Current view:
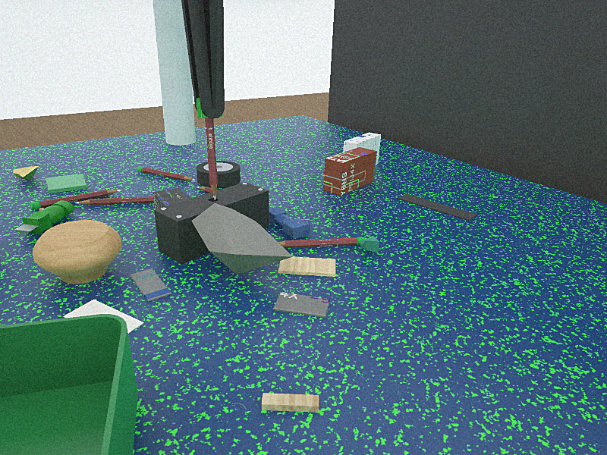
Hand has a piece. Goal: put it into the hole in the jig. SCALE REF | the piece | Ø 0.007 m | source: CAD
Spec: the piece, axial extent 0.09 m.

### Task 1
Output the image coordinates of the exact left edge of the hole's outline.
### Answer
(208, 199)
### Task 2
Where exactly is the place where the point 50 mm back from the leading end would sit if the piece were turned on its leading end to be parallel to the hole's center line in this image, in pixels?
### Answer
(211, 144)
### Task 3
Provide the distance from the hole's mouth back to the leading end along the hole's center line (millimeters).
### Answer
1 mm
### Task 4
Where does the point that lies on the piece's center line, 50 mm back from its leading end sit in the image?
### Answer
(210, 143)
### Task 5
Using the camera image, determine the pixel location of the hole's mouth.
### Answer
(213, 199)
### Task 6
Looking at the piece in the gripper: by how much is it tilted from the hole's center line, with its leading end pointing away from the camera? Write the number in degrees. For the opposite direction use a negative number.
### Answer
-2.5
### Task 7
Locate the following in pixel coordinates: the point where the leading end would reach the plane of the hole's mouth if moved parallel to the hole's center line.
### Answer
(214, 201)
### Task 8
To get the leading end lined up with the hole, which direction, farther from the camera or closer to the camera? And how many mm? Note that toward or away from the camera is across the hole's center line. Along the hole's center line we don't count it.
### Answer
Can't tell exactly from this view: somewhere between 0 mm and 10 mm farther. I'd look again from closer, or from another side.
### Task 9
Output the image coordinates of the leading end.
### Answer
(214, 199)
